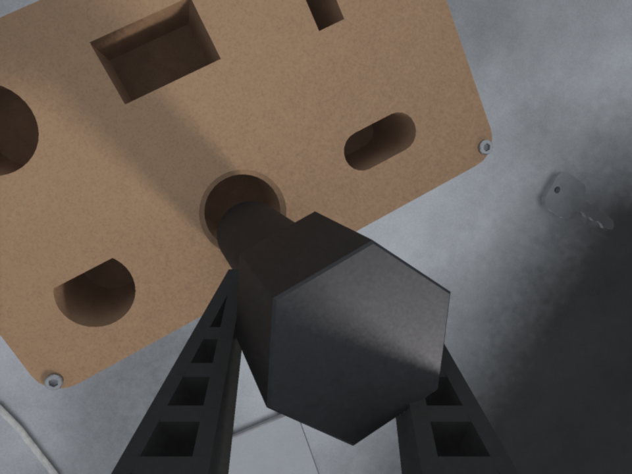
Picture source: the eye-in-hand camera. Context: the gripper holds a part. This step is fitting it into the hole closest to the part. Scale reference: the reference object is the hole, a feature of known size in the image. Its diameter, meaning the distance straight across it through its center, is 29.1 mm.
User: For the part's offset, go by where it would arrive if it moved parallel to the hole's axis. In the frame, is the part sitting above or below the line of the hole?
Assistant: Below

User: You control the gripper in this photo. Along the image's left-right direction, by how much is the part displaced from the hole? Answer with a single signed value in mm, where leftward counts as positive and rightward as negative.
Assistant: -2 mm

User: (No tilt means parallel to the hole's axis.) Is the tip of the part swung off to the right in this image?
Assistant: No.
